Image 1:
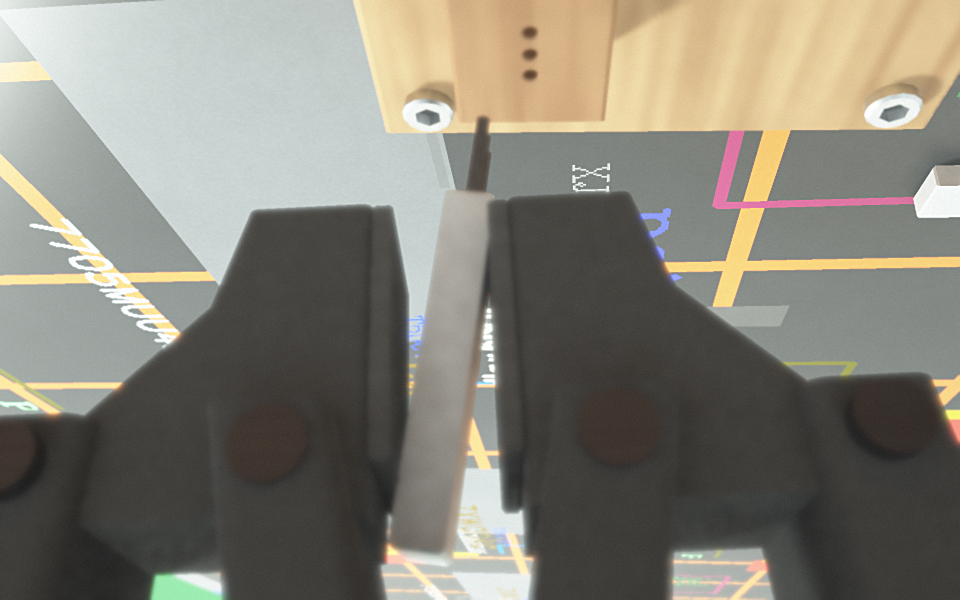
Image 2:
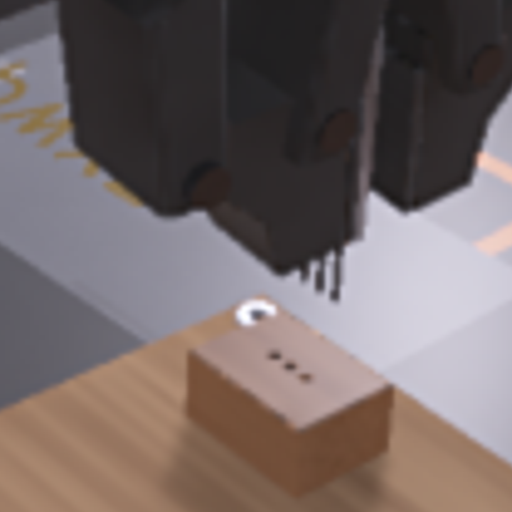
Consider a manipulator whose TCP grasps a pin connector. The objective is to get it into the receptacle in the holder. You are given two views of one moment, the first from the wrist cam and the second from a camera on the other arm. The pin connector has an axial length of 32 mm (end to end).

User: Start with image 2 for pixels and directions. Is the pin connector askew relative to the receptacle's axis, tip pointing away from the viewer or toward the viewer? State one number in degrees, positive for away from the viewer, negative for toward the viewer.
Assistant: -7

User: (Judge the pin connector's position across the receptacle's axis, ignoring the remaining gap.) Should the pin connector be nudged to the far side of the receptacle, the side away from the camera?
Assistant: No

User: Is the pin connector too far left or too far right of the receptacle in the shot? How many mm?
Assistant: Right, 2.6 mm

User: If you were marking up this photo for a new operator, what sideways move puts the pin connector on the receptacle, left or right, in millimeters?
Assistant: Left, 2.6 mm

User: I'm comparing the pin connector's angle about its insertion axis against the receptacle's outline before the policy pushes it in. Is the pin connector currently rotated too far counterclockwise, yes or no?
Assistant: No.

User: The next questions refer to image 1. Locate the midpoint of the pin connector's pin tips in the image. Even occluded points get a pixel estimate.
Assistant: (484, 137)

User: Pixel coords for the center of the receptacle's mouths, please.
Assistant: (530, 55)

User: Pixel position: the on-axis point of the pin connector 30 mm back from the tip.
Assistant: (427, 521)

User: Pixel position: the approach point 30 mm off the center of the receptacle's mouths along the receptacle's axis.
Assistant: (525, 396)

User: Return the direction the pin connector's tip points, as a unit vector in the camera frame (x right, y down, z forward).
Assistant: [0.13, -0.93, 0.35]

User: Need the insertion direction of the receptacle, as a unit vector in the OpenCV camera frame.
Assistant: [0.04, -0.90, 0.44]

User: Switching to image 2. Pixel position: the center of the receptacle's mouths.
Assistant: (290, 366)

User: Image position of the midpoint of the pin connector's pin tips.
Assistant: (319, 291)

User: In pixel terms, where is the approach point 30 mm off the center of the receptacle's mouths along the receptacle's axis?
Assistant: (305, 122)

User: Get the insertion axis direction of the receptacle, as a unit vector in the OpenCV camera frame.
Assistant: [-0.08, 0.82, 0.56]

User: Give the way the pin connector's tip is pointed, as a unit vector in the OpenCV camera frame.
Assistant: [-0.09, 0.89, 0.45]

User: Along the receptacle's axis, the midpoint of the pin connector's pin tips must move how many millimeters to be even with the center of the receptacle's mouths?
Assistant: 8.3 mm

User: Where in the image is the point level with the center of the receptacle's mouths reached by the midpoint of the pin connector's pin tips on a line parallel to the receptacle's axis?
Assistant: (314, 354)

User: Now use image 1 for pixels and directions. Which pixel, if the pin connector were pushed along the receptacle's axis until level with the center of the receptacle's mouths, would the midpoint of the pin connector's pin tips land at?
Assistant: (487, 55)

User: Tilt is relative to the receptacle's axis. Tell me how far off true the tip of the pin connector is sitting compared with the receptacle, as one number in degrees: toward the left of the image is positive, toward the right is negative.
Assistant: -5°

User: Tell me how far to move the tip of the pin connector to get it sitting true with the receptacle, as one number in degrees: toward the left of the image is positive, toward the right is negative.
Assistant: 5°
